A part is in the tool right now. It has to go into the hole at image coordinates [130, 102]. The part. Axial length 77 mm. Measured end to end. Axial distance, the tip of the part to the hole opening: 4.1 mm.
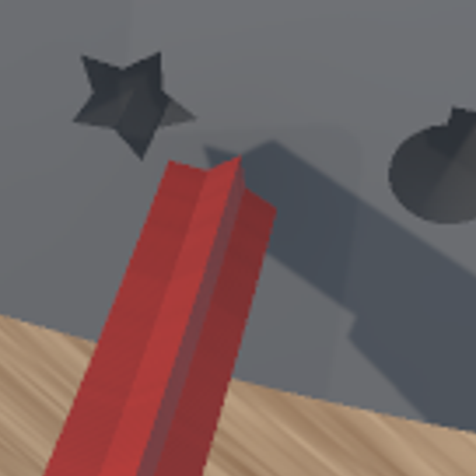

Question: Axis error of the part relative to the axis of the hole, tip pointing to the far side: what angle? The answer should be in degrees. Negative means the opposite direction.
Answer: -4
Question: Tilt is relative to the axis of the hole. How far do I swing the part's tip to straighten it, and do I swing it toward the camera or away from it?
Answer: 4°, away from the camera
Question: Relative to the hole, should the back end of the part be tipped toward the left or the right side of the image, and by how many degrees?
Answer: Toward the left side, 2 degrees
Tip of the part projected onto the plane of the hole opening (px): [225, 170]
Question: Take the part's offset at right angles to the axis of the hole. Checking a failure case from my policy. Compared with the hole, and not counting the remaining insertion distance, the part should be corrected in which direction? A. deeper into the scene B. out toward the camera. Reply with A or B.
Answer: B
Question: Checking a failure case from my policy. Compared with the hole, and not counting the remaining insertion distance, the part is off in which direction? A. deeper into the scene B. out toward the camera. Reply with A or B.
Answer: A
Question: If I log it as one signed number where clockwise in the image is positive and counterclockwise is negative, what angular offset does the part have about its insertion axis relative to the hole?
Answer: -3°
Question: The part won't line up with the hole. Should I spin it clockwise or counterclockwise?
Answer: Spin it 3° clockwise.
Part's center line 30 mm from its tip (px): [141, 416]
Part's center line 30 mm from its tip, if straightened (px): [138, 397]
